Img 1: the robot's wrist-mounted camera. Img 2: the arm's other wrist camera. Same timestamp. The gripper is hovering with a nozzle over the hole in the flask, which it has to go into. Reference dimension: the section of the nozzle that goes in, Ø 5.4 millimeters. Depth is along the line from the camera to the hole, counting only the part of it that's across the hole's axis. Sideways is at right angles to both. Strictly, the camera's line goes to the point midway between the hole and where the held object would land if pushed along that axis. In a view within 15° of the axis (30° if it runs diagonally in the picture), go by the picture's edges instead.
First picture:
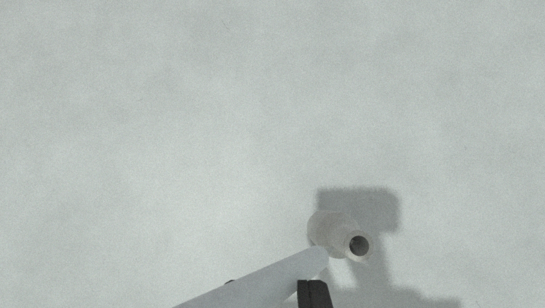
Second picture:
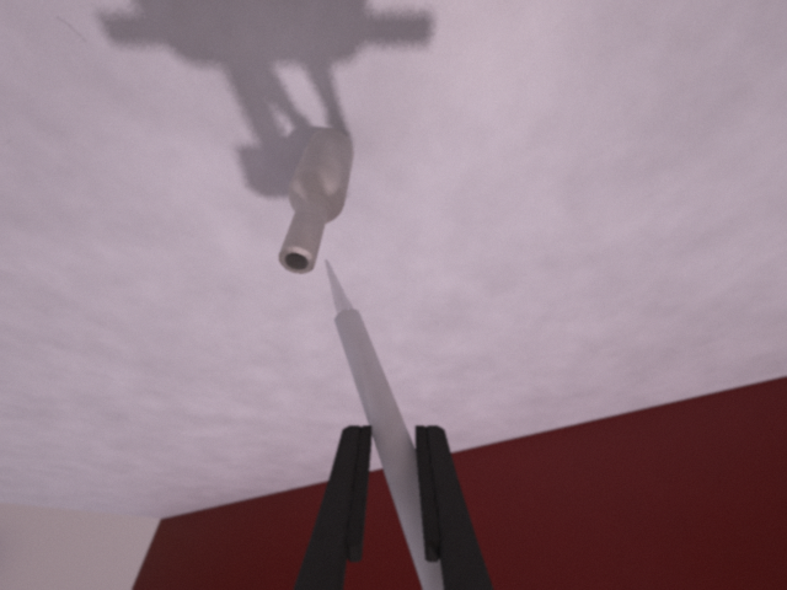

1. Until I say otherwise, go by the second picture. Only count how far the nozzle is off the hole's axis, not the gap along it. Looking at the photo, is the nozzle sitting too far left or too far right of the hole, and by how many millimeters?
Too far right, 10 mm

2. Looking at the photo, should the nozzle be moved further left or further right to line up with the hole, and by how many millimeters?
Further left, 10 mm

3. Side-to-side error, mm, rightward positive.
10 mm

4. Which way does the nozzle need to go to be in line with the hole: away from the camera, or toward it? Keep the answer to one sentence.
It needs to go away from the camera.

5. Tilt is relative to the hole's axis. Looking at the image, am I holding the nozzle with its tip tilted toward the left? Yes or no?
Yes

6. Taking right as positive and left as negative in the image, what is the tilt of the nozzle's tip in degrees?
-20°
